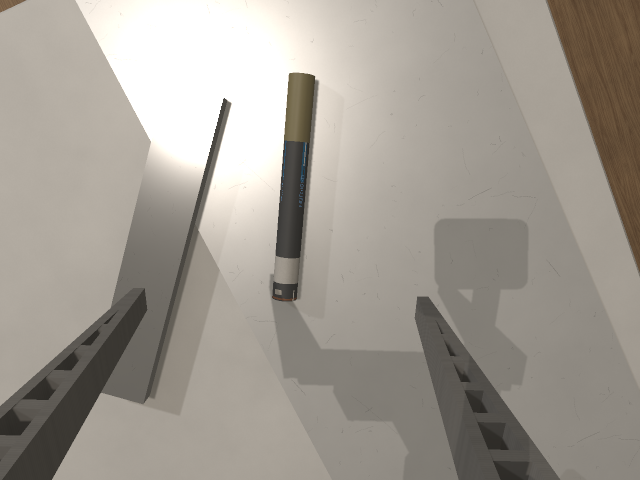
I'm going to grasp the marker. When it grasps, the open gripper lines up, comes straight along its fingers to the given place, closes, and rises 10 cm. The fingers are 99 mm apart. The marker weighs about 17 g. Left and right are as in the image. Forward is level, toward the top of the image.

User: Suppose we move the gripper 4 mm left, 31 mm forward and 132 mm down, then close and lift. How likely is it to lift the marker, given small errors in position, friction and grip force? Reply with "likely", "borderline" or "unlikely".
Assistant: unlikely

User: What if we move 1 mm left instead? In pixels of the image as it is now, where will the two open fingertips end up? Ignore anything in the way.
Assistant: (142, 298) and (412, 306)
